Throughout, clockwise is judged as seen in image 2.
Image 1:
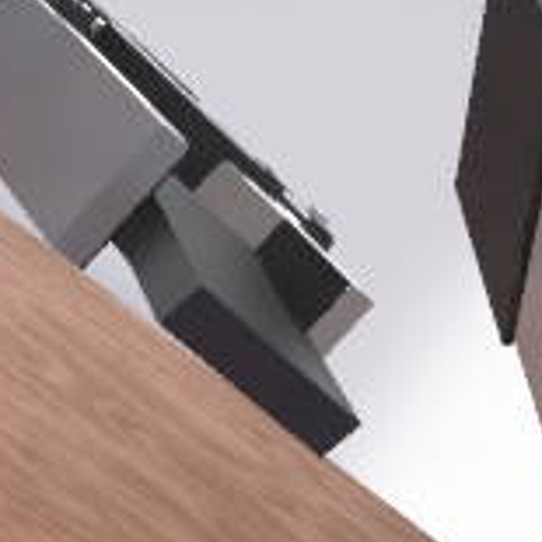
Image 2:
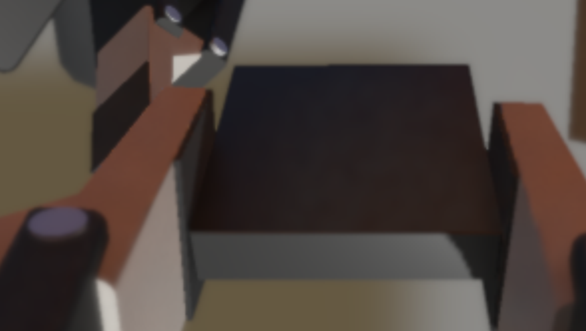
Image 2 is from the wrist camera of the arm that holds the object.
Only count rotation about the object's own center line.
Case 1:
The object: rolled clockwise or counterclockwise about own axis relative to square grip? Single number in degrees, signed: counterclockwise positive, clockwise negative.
2
